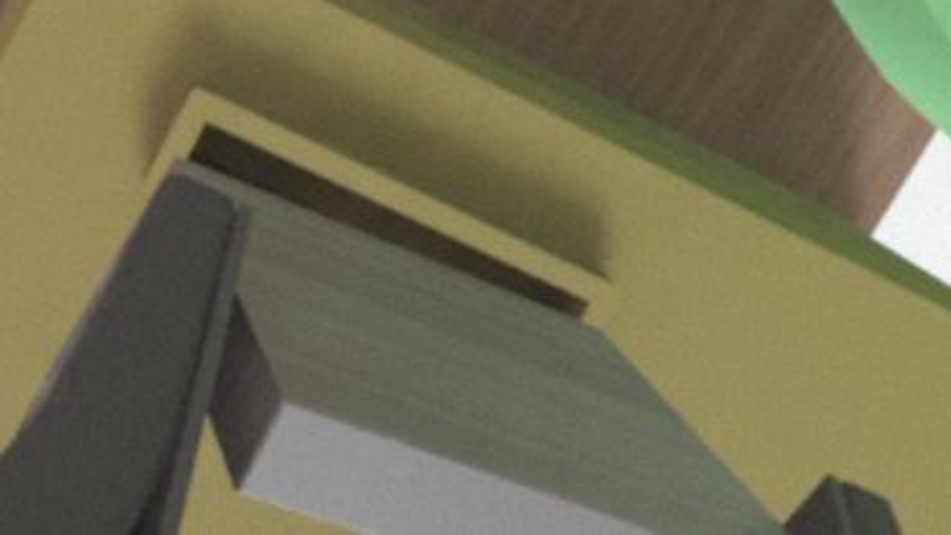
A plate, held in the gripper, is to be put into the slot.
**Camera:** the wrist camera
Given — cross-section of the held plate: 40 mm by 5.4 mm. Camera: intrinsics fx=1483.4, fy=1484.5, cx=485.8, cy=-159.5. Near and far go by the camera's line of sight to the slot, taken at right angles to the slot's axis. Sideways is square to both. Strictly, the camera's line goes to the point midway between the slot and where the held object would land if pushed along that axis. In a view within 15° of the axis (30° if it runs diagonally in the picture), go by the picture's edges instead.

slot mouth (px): (389, 242)
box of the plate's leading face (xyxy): [139, 154, 599, 385]
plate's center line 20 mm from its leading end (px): (471, 405)
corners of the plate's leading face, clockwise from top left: (174, 154), (599, 328), (569, 385), (139, 220)
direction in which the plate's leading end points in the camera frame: [-0.35, -0.15, 0.92]
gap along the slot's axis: 19 mm
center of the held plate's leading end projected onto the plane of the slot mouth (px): (355, 212)
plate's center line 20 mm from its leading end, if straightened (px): (428, 372)

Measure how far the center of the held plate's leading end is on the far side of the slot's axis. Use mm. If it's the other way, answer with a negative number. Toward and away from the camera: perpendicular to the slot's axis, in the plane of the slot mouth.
-4

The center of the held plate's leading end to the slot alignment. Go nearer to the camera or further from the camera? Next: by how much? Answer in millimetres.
4 mm further

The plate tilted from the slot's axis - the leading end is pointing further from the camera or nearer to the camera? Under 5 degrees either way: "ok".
nearer

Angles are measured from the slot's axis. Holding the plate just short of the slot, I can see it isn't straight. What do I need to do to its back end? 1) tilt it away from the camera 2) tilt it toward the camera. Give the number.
2
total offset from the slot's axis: 4 mm
